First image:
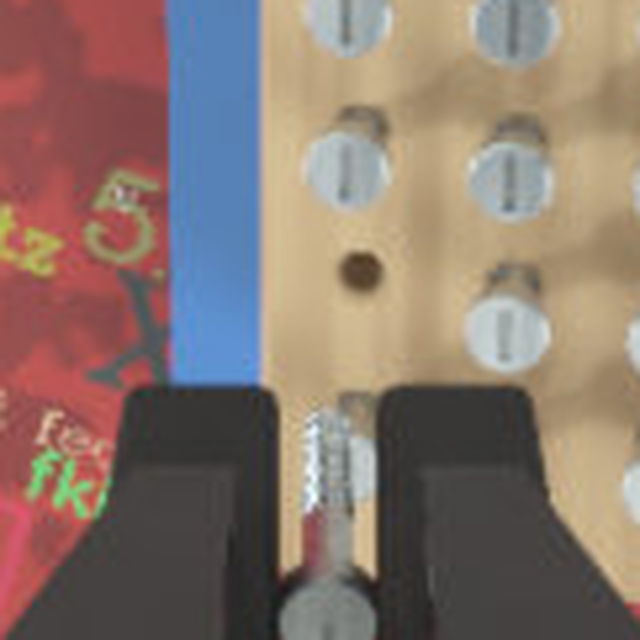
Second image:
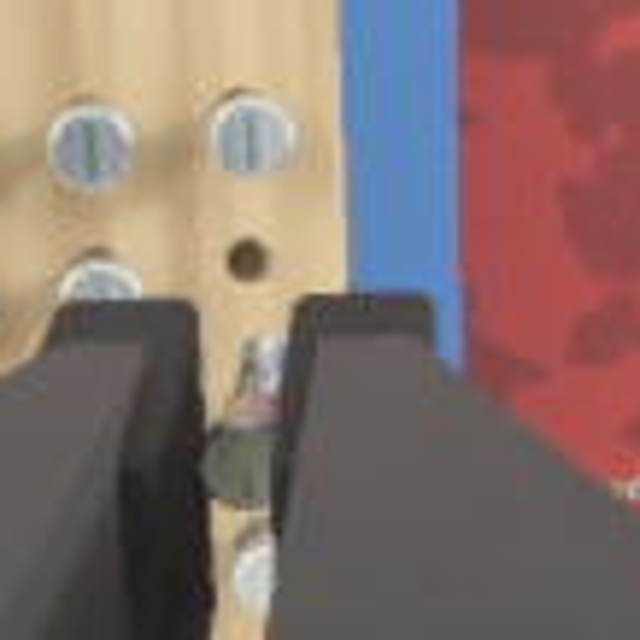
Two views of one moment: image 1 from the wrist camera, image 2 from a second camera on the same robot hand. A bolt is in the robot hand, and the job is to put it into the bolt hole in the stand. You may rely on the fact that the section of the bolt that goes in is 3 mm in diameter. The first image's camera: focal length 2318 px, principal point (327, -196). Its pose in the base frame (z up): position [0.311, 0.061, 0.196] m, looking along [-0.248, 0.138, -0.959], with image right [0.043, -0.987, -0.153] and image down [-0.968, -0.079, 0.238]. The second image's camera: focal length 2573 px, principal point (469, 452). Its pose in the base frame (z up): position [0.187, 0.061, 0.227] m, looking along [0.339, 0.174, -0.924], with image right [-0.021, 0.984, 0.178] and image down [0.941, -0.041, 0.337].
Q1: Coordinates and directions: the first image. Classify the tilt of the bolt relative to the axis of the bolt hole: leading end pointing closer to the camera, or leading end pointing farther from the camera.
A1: Farther
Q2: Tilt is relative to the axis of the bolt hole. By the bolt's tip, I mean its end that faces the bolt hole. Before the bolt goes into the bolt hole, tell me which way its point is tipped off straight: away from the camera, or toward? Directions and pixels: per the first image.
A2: Away
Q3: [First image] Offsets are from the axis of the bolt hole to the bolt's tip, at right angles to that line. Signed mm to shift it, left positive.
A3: 1.0 mm
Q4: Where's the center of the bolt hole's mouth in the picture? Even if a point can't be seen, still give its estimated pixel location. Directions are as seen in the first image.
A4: (360, 274)
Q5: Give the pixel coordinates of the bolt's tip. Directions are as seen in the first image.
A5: (327, 428)
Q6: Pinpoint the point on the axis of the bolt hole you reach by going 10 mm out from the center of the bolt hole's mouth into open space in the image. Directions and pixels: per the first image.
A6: (339, 339)
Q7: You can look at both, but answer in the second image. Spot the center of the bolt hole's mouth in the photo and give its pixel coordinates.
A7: (248, 264)
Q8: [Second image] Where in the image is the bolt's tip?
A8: (265, 353)
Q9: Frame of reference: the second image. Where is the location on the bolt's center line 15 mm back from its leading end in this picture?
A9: (252, 432)
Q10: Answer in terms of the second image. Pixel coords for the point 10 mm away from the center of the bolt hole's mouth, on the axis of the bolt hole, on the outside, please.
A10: (262, 303)
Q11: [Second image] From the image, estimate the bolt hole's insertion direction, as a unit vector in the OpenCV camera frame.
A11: [-0.18, -0.34, 0.92]
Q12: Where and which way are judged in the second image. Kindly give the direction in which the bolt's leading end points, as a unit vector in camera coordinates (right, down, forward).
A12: [-0.03, -0.35, 0.94]
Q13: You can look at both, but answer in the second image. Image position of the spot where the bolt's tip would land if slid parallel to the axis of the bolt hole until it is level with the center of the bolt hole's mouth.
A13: (234, 264)
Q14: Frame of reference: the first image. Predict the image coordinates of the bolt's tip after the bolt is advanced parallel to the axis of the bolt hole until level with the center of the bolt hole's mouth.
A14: (374, 276)
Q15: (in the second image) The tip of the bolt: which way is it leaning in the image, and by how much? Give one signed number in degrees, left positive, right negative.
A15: -9°
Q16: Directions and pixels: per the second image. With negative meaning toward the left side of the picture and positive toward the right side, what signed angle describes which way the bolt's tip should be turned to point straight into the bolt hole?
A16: -9°
